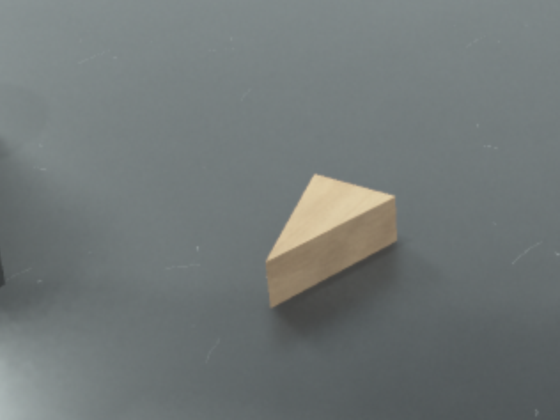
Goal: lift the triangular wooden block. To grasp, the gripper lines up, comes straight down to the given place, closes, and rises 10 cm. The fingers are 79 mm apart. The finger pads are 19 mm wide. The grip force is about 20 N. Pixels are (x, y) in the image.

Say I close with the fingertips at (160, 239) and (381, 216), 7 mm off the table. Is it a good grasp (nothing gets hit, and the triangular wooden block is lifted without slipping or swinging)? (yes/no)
no
